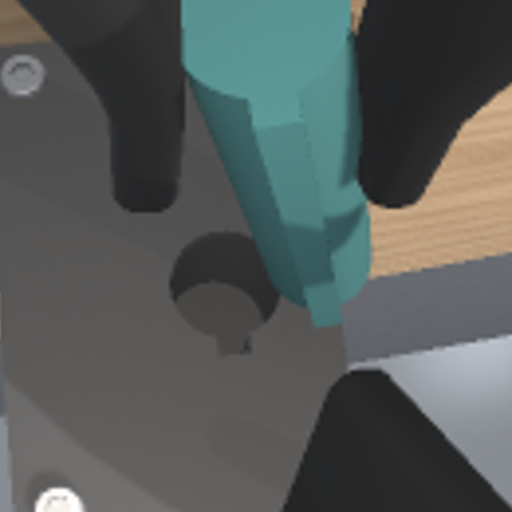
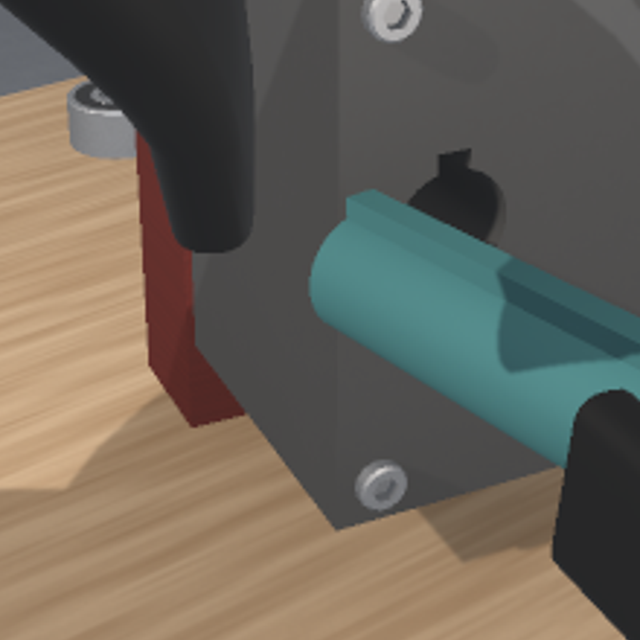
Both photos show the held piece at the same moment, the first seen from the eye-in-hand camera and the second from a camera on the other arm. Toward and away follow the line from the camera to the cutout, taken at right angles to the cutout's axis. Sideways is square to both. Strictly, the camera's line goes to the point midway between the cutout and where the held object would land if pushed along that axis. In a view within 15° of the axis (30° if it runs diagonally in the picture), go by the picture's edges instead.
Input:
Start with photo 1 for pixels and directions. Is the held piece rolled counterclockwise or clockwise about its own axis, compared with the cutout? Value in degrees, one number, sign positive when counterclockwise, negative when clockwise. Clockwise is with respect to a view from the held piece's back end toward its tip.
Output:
0
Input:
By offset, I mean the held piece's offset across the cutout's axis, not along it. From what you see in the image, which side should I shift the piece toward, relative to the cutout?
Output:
The left
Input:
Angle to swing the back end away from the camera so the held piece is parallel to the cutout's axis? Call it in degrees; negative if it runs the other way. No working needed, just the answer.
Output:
7
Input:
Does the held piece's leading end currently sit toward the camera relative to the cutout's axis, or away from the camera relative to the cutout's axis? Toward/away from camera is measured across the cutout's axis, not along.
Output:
Away
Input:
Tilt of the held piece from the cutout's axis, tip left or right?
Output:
Right
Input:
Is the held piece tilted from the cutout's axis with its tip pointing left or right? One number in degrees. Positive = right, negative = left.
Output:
10
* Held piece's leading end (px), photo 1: (318, 257)
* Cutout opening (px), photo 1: (225, 283)
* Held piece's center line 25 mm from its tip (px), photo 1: (304, 196)
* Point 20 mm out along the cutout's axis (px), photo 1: (238, 229)
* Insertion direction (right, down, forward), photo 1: [0.06, 0.39, 0.92]
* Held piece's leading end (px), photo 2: (360, 269)
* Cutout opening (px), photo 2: (451, 228)
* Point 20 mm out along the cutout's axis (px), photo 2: (553, 310)
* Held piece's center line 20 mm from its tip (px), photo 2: (490, 342)
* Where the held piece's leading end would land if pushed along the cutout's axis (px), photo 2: (353, 263)
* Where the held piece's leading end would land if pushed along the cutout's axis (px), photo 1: (316, 261)
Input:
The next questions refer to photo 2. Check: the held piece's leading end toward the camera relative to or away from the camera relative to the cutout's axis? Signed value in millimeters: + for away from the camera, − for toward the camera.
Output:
-6.9
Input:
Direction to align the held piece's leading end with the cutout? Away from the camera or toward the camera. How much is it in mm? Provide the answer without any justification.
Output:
Away, 6.9 mm
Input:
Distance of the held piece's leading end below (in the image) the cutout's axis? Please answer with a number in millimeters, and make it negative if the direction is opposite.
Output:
9.9
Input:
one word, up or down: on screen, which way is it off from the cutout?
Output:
down
